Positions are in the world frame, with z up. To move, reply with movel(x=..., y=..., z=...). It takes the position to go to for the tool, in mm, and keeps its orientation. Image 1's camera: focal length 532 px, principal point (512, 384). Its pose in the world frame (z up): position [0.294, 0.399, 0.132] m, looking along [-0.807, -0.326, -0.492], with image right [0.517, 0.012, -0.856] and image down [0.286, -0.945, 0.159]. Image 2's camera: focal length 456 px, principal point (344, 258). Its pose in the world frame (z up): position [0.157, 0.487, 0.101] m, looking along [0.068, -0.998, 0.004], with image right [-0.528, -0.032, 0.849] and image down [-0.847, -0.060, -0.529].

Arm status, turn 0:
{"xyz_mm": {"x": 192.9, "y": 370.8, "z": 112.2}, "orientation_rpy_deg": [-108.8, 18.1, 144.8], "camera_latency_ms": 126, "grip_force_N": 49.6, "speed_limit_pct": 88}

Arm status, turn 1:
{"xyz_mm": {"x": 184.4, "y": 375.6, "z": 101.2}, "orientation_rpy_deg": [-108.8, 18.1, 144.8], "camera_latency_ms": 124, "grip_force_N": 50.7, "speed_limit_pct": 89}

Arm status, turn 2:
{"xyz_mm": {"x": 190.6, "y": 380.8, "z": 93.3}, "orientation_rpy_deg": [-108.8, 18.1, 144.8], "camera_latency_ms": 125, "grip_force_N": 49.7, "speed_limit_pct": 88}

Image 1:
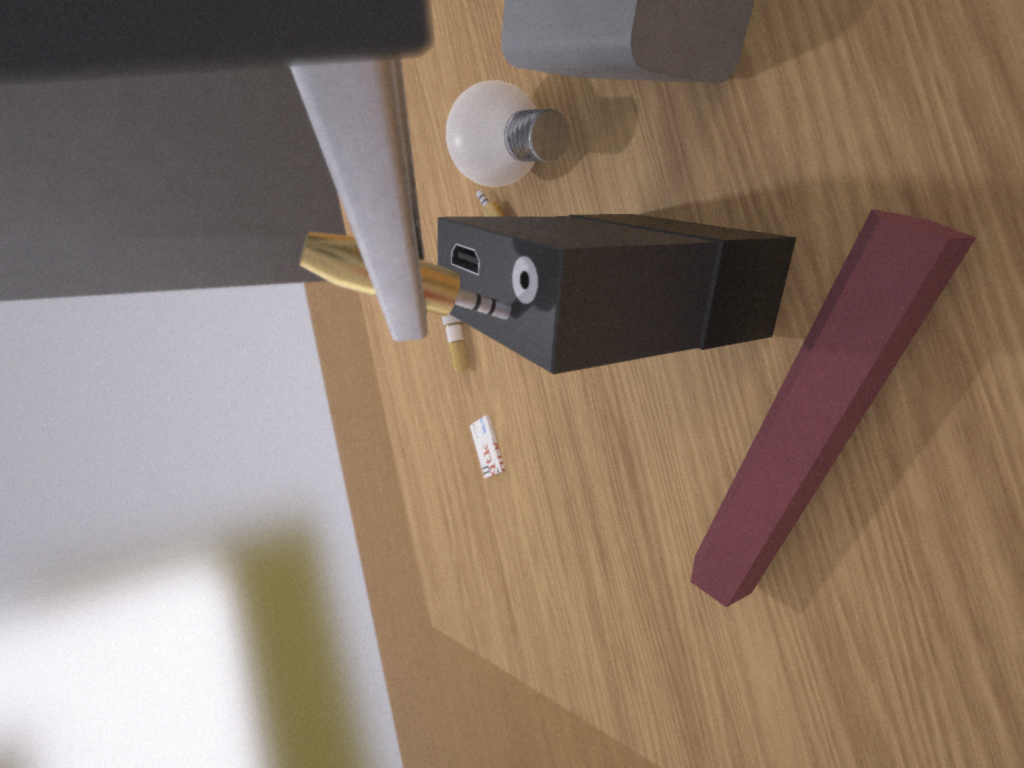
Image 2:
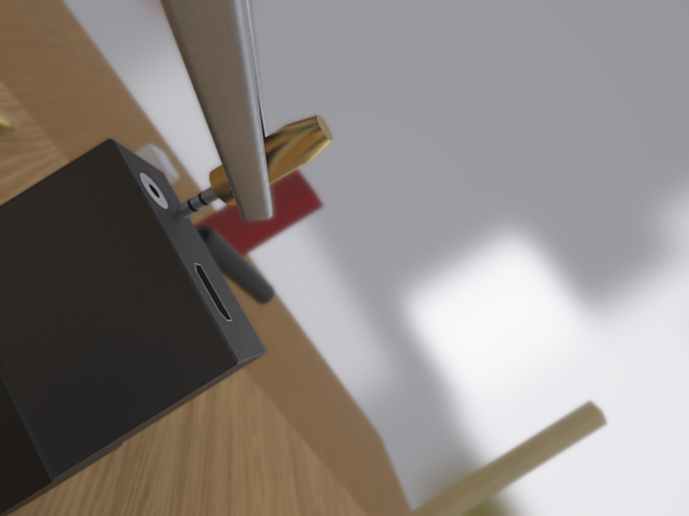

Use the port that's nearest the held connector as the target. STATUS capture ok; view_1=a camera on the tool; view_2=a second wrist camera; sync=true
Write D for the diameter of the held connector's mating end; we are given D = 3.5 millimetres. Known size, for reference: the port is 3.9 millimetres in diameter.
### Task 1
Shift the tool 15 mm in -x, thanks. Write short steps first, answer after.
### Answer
Now at {"x": 190.6, "y": 380.8, "z": 93.3}
Move by {"x": -15.0, "y": 0.0, "z": 0.0}
x: 190.6 - 15.0 = 175.6
y: 380.8 + 0.0 = 380.8
z: 93.3 + 0.0 = 93.3
Final answer: movel(x=175.6, y=380.8, z=93.3)
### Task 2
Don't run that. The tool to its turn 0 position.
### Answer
movel(x=192.9, y=370.8, z=112.2)
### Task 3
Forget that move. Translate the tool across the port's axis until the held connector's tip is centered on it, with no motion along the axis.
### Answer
movel(x=195.6, y=388.3, z=93.3)
